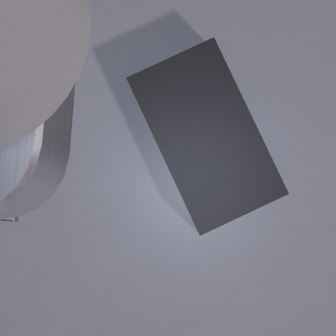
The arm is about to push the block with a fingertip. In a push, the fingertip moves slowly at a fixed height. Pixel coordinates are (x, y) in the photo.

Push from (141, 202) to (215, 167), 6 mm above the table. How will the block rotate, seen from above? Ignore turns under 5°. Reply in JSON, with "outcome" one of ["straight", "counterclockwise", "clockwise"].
{"outcome": "counterclockwise"}

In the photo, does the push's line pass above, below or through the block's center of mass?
Below it
